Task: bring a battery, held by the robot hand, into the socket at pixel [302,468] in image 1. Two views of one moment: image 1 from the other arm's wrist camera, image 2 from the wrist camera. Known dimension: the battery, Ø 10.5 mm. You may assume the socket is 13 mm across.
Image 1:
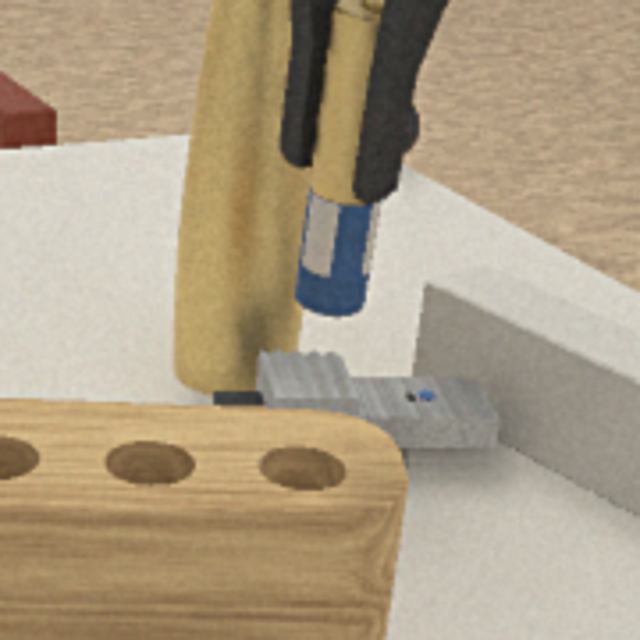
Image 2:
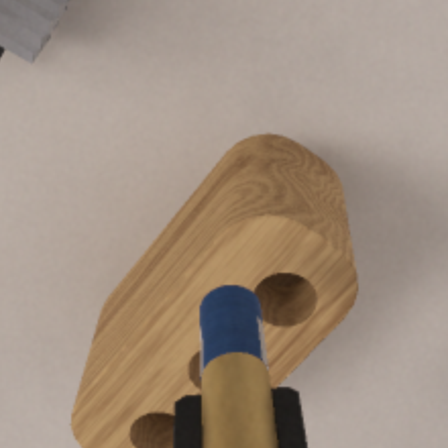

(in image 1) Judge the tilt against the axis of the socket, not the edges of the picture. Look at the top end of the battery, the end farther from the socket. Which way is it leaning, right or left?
Right
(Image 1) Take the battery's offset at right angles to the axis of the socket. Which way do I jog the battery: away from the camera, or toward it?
toward
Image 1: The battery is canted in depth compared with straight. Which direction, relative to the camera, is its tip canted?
Away from the camera
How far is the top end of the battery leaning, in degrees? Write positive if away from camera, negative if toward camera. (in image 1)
-5°
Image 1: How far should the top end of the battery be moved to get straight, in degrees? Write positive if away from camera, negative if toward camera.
+5°
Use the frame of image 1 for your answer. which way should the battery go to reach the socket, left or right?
left
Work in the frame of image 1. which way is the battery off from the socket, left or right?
right
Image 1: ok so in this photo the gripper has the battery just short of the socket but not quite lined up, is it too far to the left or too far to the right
too far to the right
